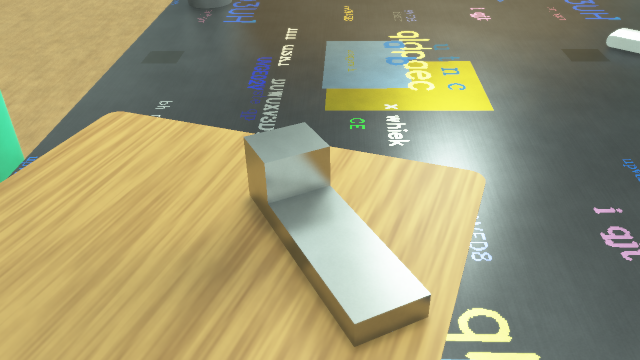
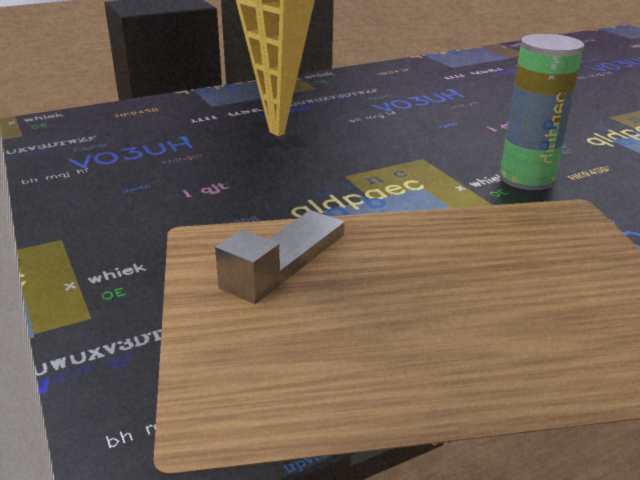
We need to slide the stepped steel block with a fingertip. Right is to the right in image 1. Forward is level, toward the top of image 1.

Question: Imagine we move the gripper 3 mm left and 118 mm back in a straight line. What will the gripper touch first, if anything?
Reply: Nothing
